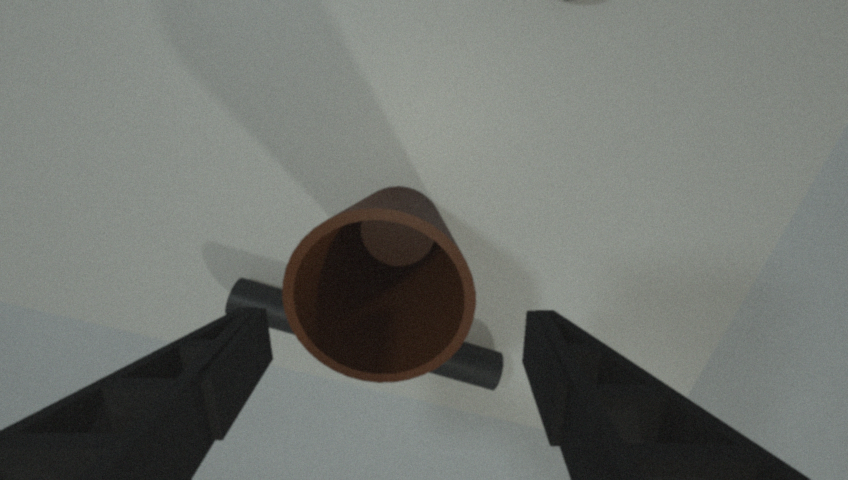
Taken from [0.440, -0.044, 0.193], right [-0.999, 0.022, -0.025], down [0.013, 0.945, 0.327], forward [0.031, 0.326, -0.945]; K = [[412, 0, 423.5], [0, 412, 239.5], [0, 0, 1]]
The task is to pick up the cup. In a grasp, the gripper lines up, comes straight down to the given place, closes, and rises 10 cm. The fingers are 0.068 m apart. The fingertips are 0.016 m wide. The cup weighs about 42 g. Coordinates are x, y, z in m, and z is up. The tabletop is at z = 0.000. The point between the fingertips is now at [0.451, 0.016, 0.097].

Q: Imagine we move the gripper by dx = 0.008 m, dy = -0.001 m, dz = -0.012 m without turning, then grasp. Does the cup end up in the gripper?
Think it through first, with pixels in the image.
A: Open fingertips: [256, 310] and [486, 312]
Their height above the table: 0.086 m
Way in: clear.
Between the pads: nothing. They close 0.009 m short of it.
Answer: No

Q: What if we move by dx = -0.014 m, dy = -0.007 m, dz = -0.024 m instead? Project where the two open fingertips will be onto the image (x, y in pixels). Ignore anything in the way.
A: [339, 274] and [555, 275]

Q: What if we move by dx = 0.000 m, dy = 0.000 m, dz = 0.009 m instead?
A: [256, 353] and [531, 356]

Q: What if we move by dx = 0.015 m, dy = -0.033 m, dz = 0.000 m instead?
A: [188, 214] and [466, 215]

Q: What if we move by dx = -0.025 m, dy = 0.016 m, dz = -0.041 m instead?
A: [383, 311] and [567, 313]

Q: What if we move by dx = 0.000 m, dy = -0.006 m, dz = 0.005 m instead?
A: [259, 323] and [529, 326]

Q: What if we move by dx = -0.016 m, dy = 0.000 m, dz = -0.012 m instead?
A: [339, 311] and [572, 314]

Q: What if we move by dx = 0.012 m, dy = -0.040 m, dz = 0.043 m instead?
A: [29, 252] and [515, 255]

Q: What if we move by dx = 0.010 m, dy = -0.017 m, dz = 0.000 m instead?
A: [221, 276] and [486, 278]
